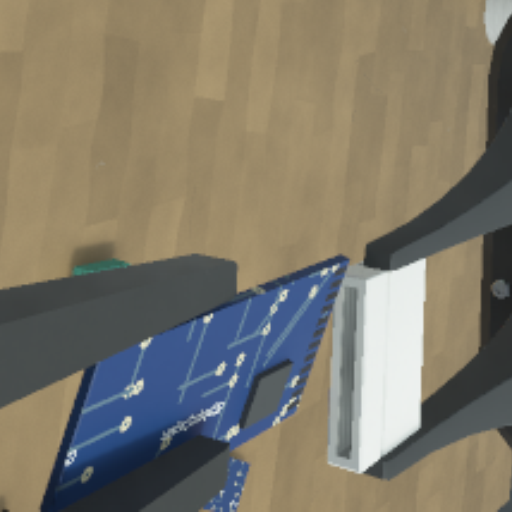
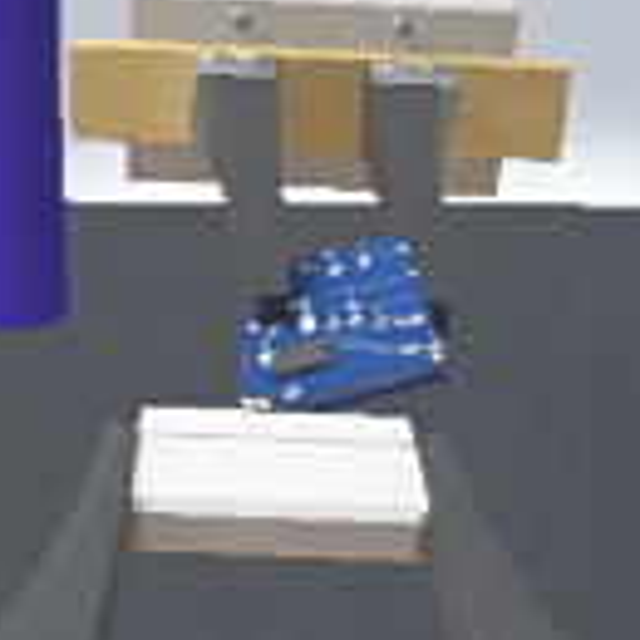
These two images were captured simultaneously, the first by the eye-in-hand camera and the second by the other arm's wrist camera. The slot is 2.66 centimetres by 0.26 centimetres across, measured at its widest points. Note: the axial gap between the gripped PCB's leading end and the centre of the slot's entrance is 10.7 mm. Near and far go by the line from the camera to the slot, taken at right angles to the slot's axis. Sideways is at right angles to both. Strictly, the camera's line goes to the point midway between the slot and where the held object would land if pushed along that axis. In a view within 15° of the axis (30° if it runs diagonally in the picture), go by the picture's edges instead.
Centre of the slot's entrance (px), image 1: (346, 371)
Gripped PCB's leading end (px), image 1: (318, 333)
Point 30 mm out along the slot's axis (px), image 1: (245, 429)
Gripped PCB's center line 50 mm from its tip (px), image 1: (107, 437)
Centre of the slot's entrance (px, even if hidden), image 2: (275, 436)
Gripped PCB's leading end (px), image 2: (344, 401)
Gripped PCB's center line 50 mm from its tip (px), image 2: (325, 275)
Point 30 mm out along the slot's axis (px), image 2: (271, 345)
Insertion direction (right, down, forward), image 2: [0.00, 0.39, -0.92]
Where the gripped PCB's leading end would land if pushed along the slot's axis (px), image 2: (349, 437)
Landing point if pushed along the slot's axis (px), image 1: (351, 317)
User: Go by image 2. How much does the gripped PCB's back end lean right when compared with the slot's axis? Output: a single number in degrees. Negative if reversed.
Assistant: 0
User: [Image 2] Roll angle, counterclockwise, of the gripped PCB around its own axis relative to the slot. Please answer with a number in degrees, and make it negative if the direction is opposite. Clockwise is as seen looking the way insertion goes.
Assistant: -18
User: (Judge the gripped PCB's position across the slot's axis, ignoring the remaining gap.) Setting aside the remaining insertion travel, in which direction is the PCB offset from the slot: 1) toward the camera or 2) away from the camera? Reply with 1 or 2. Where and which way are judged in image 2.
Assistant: 2
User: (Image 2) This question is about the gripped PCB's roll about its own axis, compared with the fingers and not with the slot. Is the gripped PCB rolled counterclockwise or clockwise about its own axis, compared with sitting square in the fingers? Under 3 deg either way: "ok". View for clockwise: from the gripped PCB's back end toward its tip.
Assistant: Clockwise
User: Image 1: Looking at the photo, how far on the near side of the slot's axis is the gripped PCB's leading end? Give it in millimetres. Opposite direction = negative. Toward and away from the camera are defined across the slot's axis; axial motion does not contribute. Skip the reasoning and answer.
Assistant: 5.1
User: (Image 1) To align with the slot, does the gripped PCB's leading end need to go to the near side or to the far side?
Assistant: Far side
